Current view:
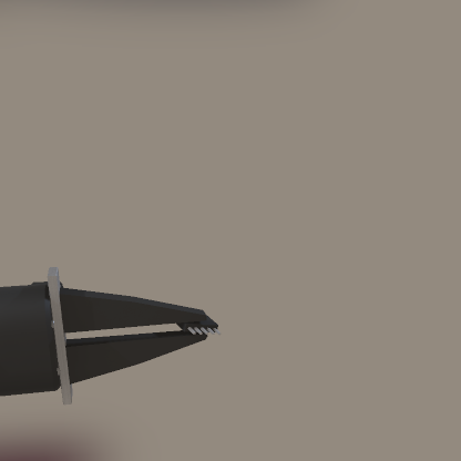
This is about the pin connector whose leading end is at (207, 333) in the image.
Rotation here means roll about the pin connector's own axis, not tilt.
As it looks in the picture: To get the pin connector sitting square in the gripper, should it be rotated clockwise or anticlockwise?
Anticlockwise
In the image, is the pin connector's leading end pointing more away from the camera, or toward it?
Toward
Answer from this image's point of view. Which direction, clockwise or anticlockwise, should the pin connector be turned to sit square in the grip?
Anticlockwise
